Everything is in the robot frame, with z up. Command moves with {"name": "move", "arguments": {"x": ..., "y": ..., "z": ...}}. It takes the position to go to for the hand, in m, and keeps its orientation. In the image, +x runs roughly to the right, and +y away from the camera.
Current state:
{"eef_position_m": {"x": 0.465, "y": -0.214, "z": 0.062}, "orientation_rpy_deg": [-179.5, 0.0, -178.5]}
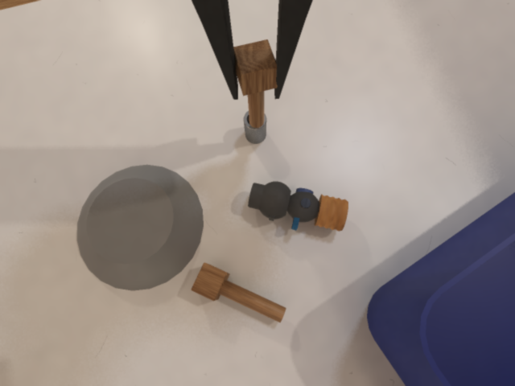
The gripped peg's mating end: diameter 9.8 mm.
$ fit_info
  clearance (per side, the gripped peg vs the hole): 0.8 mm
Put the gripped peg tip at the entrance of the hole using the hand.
{"name": "move", "arguments": {"x": 0.463, "y": -0.208, "z": 0.054}}
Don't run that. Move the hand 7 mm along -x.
{"name": "move", "arguments": {"x": 0.458, "y": -0.214, "z": 0.062}}
